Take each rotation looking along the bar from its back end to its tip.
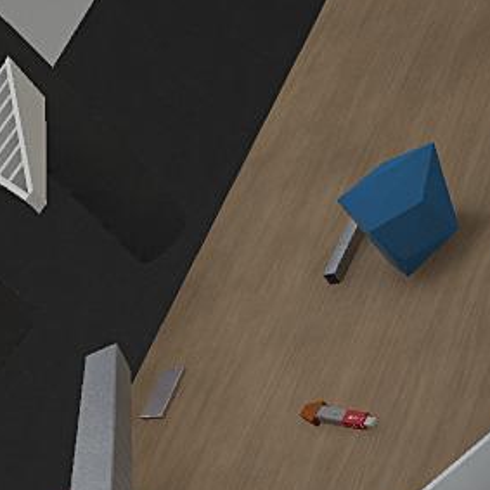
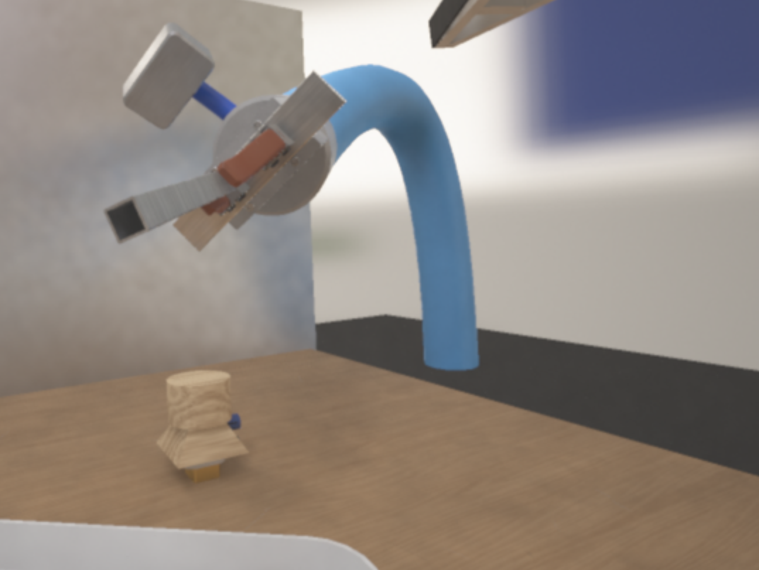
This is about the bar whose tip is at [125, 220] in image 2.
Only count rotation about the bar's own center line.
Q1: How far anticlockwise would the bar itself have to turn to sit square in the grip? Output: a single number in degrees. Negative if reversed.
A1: -21
